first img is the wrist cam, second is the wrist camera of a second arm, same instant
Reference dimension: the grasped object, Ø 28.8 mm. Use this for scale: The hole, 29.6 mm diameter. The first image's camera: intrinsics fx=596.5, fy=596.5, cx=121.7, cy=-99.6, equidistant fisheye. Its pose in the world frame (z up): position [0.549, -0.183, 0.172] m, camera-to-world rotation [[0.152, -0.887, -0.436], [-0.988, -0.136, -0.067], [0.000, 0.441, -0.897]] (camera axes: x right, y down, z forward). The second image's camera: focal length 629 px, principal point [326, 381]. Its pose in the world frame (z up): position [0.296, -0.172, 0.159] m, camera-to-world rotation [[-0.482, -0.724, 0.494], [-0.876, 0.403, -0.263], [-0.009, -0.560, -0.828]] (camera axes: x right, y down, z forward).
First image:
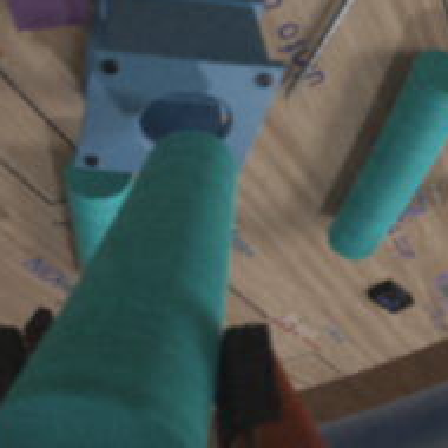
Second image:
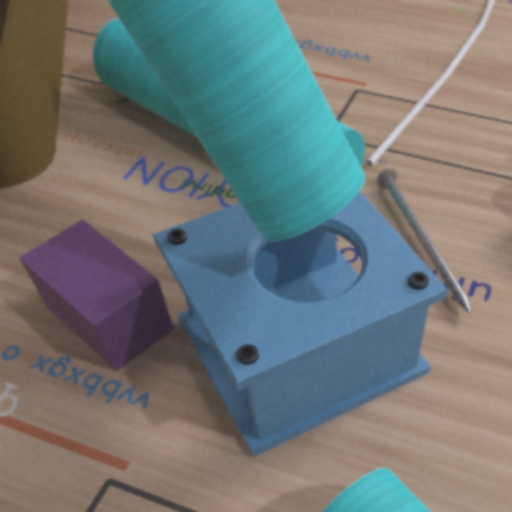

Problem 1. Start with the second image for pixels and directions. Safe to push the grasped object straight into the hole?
Not yet. Swing the grasped object's rear end 28° to the right and 20° toward the viewer, pivoting on its tip. Move the grasped object 1.8 mm to the left and 1.0 mm away from the viewer. Then push it straight in.
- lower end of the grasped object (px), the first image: [190, 172]
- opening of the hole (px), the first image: [183, 126]
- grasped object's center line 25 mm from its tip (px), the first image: [181, 203]
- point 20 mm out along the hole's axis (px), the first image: [188, 173]
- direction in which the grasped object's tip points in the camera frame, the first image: [0.21, 0.09, 0.97]
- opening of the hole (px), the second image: [307, 256]
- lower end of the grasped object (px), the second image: [312, 204]
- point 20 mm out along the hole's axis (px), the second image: [304, 196]
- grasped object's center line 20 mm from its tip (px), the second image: [268, 129]
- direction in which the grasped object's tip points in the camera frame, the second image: [0.48, 0.70, 0.53]
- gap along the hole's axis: 18.4 mm
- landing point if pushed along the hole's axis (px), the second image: [314, 259]
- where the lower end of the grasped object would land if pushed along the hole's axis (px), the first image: [186, 129]
